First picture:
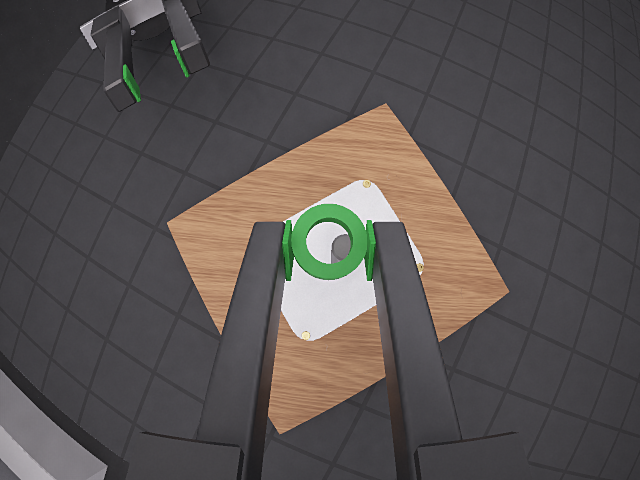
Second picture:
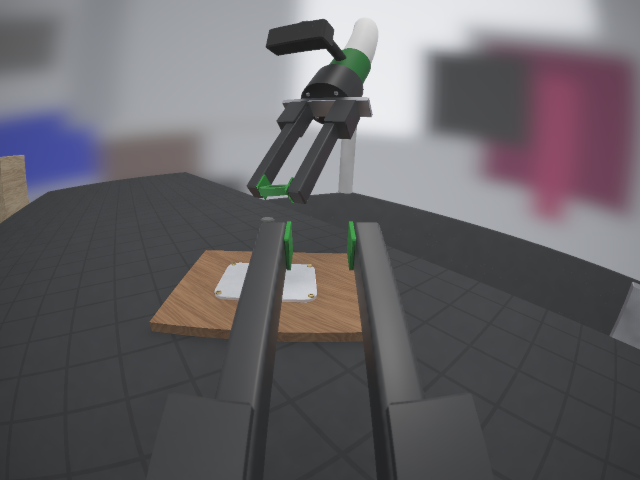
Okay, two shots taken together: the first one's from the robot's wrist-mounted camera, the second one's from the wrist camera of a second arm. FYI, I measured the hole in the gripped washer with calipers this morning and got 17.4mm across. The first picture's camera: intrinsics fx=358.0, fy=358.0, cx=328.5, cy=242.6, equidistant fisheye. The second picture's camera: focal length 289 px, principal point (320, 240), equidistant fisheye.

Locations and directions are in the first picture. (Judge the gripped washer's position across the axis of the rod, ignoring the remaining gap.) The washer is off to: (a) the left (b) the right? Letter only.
a
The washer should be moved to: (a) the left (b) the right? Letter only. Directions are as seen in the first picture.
b
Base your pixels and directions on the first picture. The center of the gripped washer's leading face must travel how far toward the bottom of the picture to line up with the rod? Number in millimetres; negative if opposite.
-2.7
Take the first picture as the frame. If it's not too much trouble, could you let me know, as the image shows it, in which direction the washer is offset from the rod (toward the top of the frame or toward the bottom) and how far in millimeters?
Toward the bottom of the frame, 2.7 mm
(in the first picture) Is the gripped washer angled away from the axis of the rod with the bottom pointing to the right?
no
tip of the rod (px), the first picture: (345, 247)
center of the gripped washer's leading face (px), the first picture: (328, 243)
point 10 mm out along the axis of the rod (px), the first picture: (346, 243)
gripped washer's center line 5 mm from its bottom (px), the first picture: (329, 241)
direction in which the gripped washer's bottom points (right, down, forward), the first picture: [-0.08, 0.19, 0.98]
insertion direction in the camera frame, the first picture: [0.00, 0.19, 0.98]
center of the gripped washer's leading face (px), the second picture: (276, 193)
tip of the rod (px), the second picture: (267, 218)
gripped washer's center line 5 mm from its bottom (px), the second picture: (275, 188)
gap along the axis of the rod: 22.9 mm
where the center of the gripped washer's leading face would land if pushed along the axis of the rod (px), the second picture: (275, 219)
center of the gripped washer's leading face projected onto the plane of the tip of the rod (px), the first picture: (328, 253)
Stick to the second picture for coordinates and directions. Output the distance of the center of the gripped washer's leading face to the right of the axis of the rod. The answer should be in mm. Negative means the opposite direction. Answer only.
7.7
